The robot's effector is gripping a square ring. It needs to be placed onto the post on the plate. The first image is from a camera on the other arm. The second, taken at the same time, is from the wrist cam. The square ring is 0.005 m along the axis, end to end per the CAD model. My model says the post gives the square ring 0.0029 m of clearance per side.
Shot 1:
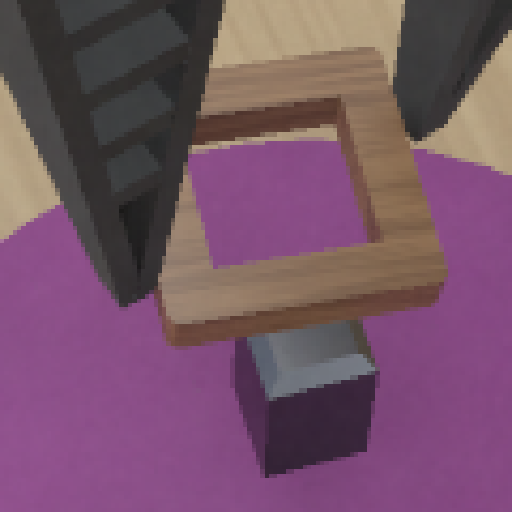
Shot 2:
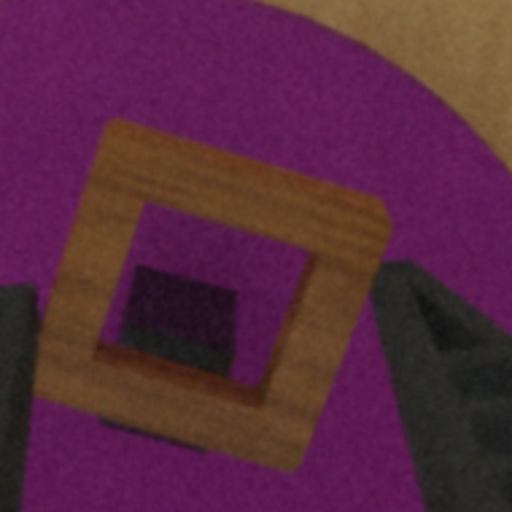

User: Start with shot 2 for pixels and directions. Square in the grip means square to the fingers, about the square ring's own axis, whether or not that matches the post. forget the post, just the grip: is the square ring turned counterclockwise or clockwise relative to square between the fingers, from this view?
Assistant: clockwise
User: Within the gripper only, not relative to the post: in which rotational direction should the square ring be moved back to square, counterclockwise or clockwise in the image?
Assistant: Counterclockwise
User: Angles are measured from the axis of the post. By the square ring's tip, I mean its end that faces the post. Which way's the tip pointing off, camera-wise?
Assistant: Toward the camera.
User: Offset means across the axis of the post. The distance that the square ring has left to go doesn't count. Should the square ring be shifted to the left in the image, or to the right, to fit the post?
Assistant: It should be shifted to the left.
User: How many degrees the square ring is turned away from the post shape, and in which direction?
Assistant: 3° clockwise
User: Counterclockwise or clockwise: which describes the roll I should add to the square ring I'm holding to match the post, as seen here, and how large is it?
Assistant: Counterclockwise, 3°.
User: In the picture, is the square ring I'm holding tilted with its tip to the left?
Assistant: Yes
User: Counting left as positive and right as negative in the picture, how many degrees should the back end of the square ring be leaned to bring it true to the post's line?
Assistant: 3°
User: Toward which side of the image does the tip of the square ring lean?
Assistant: Left
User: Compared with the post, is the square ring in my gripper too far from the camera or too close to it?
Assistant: It's too close to the camera.
